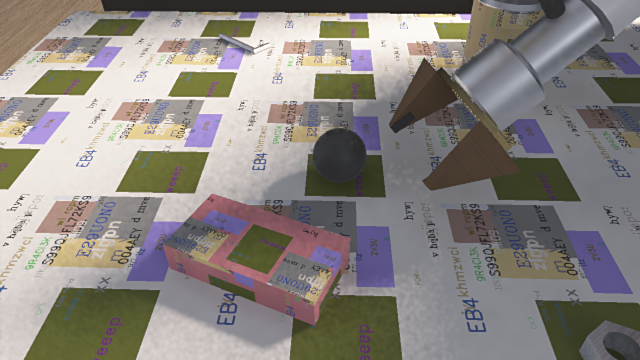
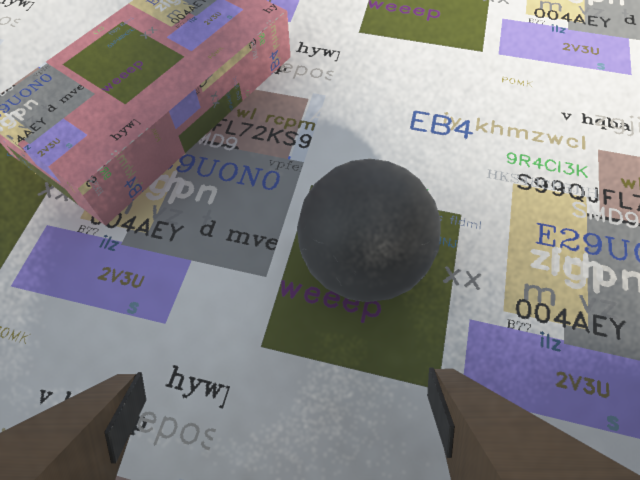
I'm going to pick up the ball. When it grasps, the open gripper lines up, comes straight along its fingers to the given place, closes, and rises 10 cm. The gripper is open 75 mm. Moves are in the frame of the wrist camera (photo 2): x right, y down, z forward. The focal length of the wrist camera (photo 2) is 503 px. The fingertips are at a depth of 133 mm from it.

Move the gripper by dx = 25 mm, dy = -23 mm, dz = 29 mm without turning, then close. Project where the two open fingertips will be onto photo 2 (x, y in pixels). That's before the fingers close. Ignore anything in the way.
[254, 287] and [487, 283]

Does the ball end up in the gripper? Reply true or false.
false
